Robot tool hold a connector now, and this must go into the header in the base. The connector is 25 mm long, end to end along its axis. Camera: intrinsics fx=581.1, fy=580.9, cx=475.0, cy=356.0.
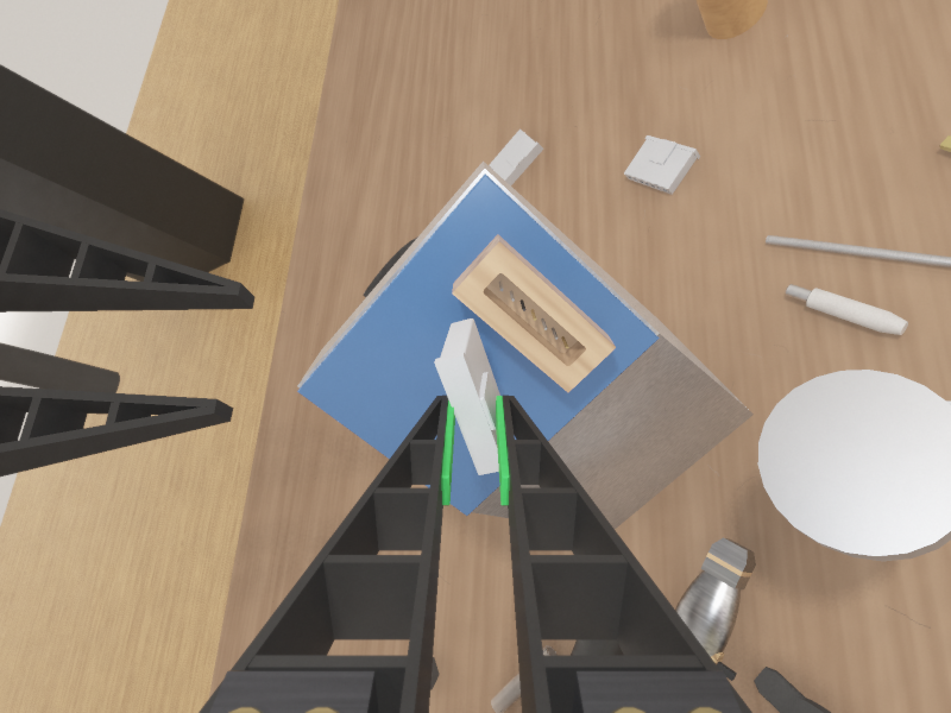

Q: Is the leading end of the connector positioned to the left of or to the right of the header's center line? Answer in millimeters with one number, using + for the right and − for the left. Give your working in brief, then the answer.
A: Leading end at (479, 371), header at (535, 321)
Gap along the axis ≈ 1.2 mm
Pushed straight in, it lands at (479, 369)
Its miss has a component of 62.2 px to the left
Scale that way ≈ 3.58 px/mm
Offset = 62.2 / 3.58 = 17.4 mm
Final answer: -17.4
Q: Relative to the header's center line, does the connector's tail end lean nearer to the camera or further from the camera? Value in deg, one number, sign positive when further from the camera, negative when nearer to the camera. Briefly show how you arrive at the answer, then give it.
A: Leading end at (479, 371)
20 mm back along its center line: (473, 408)
If it were straight, that would be at (480, 403)
The difference has a component of 4.7 px further from the camera
At about 3.57 px/mm, that's 4.7 / 3.57 = 1.3 mm
Its tail end leans asin(1.3 / 20) = 4° that way, so its leading end points nearer to the camera
Final answer: 4
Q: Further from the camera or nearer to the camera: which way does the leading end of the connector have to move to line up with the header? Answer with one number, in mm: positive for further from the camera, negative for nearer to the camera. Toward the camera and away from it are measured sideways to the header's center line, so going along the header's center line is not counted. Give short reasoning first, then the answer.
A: Leading end at (479, 371), header at (535, 321)
Gap along the axis ≈ 1.2 mm
Pushed straight in, it lands at (479, 369)
Its miss has a component of 39.6 px further from the camera
Scale that way ≈ 3.33 px/mm
Offset = 39.6 / 3.33 = 11.9 mm
Final answer: -11.9
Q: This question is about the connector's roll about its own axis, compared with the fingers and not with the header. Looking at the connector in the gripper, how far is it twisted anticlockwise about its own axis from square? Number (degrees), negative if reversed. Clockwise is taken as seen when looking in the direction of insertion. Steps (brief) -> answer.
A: Across its leading end, its midline runs from (468, 373) to (491, 368)
Square in the fingers, that would run from (468, 370) to (491, 371)
So it's rolled about 18° anticlockwise
Final answer: 18
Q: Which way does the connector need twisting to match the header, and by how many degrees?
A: Counterclockwise, 30°
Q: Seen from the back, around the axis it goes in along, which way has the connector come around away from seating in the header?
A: Clockwise
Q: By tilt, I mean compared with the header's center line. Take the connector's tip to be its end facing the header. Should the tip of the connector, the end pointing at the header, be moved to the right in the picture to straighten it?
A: No
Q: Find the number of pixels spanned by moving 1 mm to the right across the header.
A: 3.7
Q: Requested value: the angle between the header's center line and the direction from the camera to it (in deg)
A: 19°
